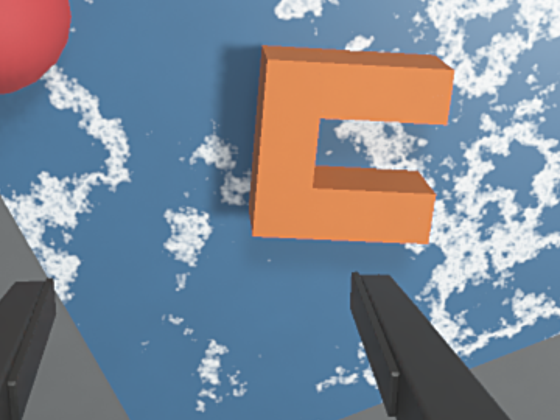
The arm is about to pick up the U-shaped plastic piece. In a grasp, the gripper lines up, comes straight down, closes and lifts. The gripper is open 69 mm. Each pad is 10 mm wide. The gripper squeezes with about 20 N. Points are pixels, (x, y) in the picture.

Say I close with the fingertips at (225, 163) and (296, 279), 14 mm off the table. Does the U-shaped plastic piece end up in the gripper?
No.
